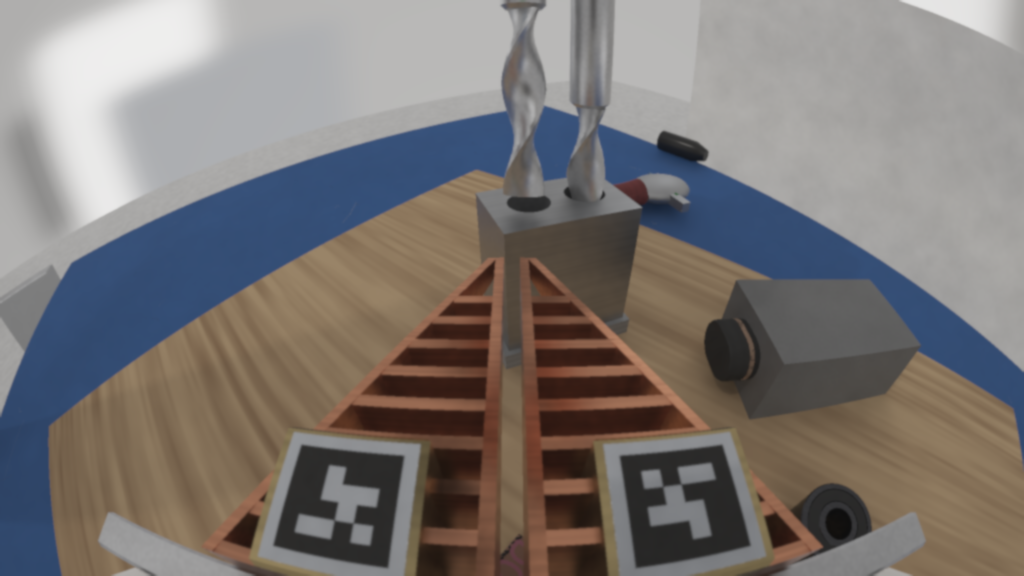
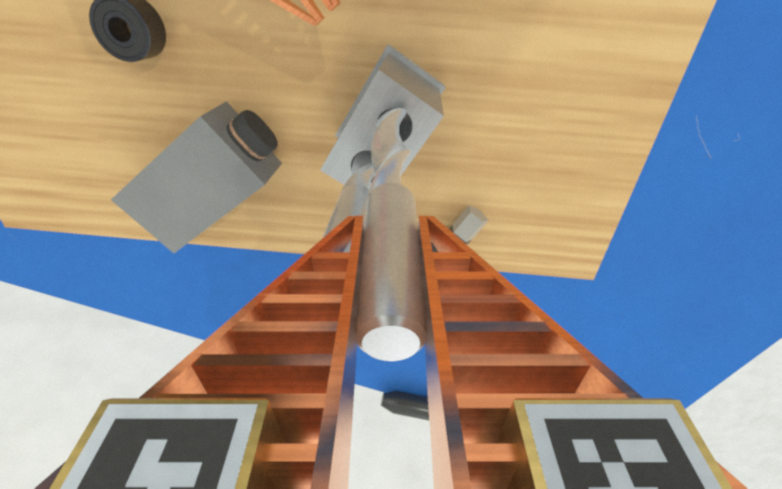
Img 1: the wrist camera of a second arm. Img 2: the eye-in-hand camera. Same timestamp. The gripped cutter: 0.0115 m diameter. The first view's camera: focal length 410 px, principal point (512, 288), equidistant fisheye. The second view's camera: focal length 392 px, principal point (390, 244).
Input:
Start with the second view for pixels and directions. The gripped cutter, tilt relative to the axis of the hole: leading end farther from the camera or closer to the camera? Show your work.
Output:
If it were straight, the gripped cutter would be seen about 16° from end-on
It's seen about 22° from end-on
Its rear end leans 22 - 16 = 6° farther from the camera, so its leading end points closer to the camera
=> closer

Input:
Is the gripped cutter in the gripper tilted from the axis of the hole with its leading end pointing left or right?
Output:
left

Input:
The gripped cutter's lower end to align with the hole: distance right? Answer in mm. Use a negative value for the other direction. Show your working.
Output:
Leading end at (390, 118), hole at (394, 126)
Gap along the axis ≈ 4.3 mm
Pushed straight in, it lands at (391, 115)
Its miss has a component of 5.0 px left
Scale that way ≈ 2.89 px/mm
Offset = 5.0 / 2.89 = 1.7 mm
=> 1.7

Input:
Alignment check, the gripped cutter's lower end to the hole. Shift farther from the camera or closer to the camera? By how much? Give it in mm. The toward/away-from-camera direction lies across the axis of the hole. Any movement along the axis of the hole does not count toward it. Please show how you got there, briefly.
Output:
The second view: leading end at (390, 118), hole at (394, 126)
The first view: leading end at (523, 194), hole at (528, 202)
Let g be the gap along the axis, d the offset away from the second view's camera, and s the offset to the right in the second view
s ≈ -1.7 mm
In the second view it looks -2.1 mm out along the axis: 0.29 g + 0.96 d + 0.02 s = -2.1
In the first view it looks 2.2 mm out along the axis: 0.89 g + 0.3 d + 0.33 s = 2.2
Solving: g = 4.3 mm, d = -3.4 mm
=> farther, 3.4 mm
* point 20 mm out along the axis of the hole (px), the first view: (528, 135)
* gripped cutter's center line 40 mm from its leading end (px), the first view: (523, 46)
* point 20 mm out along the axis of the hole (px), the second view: (390, 145)
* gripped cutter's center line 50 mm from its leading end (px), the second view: (390, 201)
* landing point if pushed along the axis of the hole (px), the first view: (523, 207)
